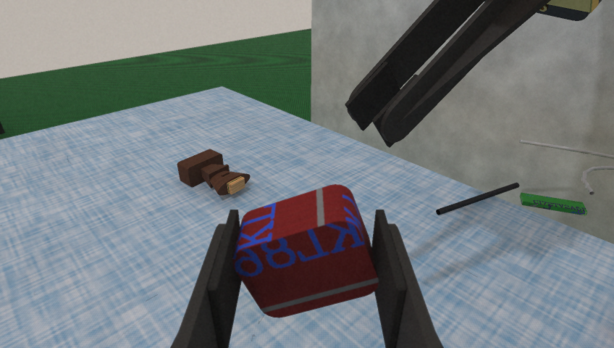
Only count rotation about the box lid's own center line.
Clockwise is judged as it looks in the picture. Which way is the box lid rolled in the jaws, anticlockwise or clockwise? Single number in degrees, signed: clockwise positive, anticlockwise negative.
-21

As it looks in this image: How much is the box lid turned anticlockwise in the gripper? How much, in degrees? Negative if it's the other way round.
+21

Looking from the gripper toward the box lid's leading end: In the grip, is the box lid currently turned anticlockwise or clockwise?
Anticlockwise

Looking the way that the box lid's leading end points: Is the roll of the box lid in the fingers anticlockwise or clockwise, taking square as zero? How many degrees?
Anticlockwise, 21 degrees
